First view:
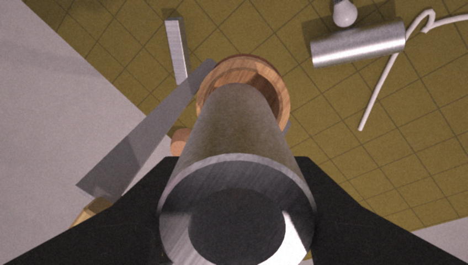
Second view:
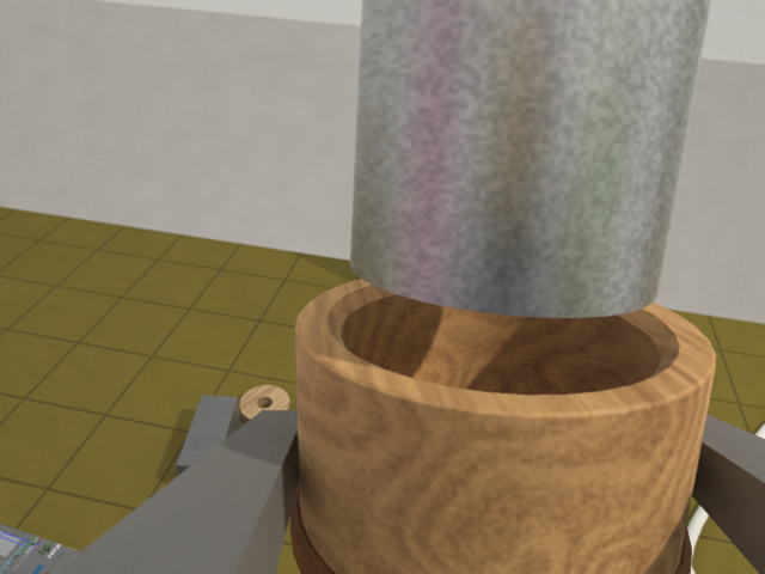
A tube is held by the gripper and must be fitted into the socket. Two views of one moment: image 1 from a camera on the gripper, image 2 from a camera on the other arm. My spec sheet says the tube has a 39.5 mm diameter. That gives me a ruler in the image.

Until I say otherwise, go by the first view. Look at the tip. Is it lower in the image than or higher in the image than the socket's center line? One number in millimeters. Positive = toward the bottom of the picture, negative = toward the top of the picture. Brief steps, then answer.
Tip at [236, 116], socket at [242, 108]
Gap along the axis ≈ 8.4 mm
Pushed straight in, it lands at [236, 113]
Its miss has a component of 4.9 px toward the bottom of the picture
Scale that way ≈ 1.61 px/mm
Offset = 4.9 / 1.61 = 3.0 mm
Answer: 3.0

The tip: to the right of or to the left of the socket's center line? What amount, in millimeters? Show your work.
Tip at [236, 116], socket at [242, 108]
Gap along the axis ≈ 8.4 mm
Pushed straight in, it lands at [236, 113]
Its miss has a component of 6.0 px to the left
Scale that way ≈ 1.65 px/mm
Offset = 6.0 / 1.65 = 3.6 mm
Answer: left, 3.6 mm

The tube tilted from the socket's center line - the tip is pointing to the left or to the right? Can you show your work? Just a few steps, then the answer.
Tip at [236, 116]
50 mm back along its center line: [236, 150]
If it were straight, that would be at [230, 150]
The difference has a component of 5.6 px to the right
At about 2.46 px/mm, that's 5.6 / 2.46 = 2.3 mm
Its back end leans asin(2.3 / 50) = 3° that way, so its tip points to the left
Answer: left

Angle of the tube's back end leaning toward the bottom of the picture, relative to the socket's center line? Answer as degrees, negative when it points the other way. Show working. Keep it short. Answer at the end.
Tip at [236, 116]
50 mm back along its center line: [236, 150]
If it were straight, that would be at [230, 150]
The difference has a component of 0.8 px toward the bottom of the picture
At about 2.28 px/mm, that's 0.8 / 2.28 = 0.4 mm
Its back end leans asin(0.4 / 50) = 0° that way
Answer: 0
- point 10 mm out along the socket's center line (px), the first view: [242, 112]
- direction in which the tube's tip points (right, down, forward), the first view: [0.00, -0.34, 0.94]
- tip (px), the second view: [498, 270]
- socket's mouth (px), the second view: [495, 318]
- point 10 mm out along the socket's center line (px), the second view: [500, 251]
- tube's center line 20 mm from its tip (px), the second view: [515, 115]
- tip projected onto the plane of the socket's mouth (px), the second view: [493, 330]
